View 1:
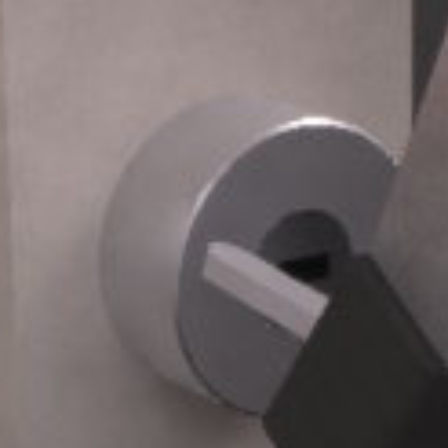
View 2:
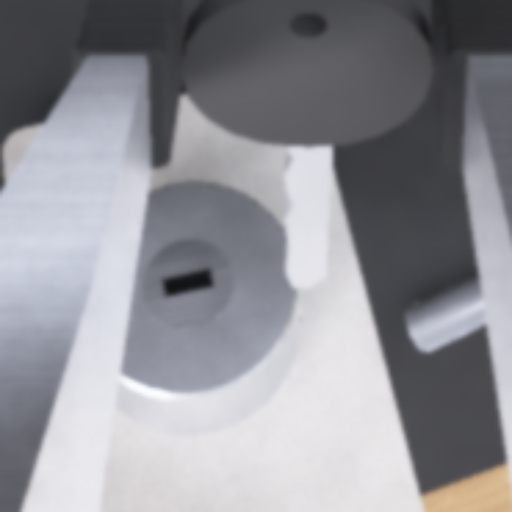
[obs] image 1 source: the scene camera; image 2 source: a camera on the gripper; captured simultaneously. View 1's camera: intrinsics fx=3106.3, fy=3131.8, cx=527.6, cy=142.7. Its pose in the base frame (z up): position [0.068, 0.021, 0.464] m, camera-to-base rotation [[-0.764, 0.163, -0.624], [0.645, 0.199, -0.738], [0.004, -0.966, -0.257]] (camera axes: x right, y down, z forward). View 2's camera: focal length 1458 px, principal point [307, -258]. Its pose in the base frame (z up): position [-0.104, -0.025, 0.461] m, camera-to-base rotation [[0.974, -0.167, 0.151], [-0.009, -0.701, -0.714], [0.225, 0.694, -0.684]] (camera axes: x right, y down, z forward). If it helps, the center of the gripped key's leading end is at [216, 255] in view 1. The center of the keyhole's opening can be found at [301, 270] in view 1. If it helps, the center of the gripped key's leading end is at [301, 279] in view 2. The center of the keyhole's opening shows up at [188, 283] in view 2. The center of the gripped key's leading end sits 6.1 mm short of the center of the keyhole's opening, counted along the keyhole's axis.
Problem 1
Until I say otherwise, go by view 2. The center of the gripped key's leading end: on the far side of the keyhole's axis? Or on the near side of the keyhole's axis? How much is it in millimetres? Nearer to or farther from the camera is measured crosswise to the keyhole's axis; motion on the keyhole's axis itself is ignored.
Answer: 4 mm to the near side
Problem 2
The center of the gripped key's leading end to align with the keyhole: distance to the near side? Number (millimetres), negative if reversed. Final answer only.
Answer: -4
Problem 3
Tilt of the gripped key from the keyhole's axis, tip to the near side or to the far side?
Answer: Near side
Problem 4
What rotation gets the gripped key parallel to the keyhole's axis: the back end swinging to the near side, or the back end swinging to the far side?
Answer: Near side
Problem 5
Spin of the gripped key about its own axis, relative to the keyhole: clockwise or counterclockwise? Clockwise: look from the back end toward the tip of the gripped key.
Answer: Clockwise
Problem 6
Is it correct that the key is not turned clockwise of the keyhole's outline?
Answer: No
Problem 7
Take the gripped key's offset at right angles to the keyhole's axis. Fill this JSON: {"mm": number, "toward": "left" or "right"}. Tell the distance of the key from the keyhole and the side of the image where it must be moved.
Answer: {"mm": 15, "toward": "left"}
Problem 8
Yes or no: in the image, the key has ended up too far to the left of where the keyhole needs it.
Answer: No
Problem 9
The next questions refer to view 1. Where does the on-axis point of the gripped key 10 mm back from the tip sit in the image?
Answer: [275, 290]
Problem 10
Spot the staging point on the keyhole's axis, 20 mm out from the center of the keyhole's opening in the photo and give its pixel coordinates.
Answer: [430, 320]
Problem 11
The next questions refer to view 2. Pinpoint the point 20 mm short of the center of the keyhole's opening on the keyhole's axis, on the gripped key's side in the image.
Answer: [177, 212]
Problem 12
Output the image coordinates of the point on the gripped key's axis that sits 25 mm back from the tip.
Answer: [304, 167]
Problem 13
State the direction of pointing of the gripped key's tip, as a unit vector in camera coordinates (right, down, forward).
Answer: [-0.02, 0.77, 0.64]
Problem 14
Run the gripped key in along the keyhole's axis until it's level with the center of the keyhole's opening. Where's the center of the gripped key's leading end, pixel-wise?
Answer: [301, 300]
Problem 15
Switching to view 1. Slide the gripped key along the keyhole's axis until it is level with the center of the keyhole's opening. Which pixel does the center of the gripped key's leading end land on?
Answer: [178, 240]
